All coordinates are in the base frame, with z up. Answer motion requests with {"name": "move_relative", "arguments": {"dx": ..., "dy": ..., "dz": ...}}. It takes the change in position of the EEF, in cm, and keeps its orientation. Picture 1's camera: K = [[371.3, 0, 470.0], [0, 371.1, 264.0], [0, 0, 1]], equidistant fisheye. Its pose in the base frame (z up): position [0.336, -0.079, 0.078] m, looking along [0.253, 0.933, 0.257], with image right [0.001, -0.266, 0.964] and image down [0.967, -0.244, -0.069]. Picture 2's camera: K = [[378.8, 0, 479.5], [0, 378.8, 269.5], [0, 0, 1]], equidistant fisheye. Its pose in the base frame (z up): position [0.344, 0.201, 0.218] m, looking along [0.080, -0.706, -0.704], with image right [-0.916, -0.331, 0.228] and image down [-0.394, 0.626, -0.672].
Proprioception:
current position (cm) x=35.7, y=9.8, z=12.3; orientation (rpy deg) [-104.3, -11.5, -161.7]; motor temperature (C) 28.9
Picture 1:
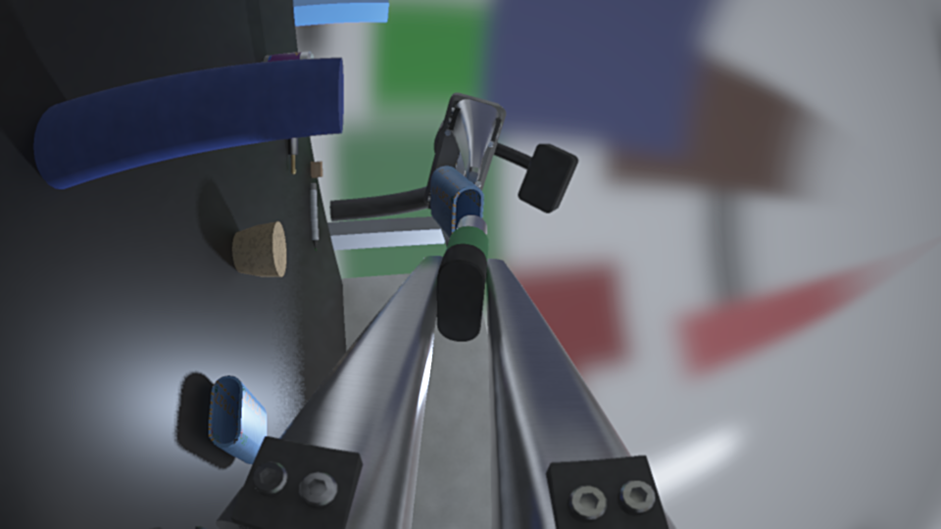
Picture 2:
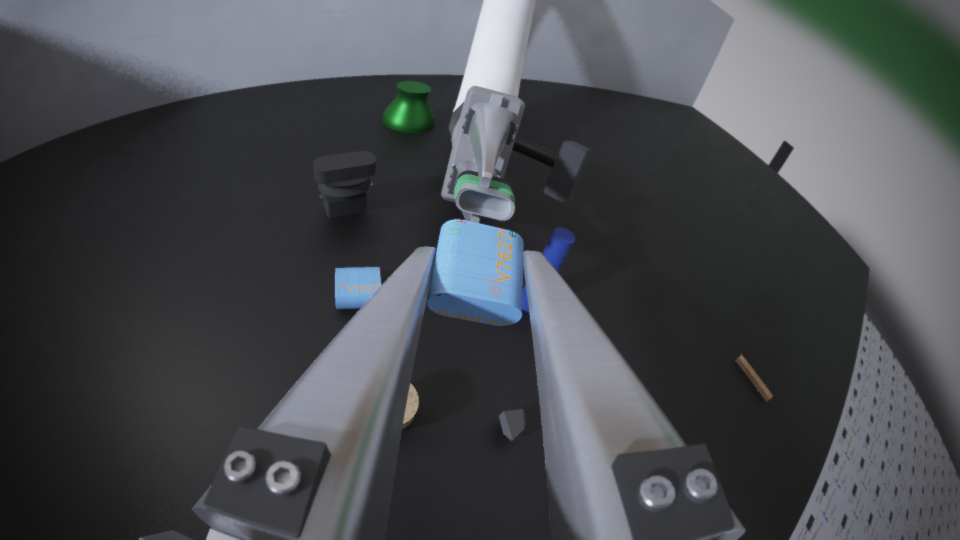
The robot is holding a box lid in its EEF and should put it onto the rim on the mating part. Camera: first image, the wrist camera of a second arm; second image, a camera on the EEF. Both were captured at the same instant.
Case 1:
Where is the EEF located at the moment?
x=35.7, y=9.8, z=12.3

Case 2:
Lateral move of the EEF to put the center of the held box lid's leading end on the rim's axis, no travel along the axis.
{"name": "move_relative", "arguments": {"dx": 0.0, "dy": -0.2, "dz": 0.4}}

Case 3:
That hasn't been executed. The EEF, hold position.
{"name": "move_relative", "arguments": {"dx": 0.0, "dy": 0.0, "dz": 0.0}}
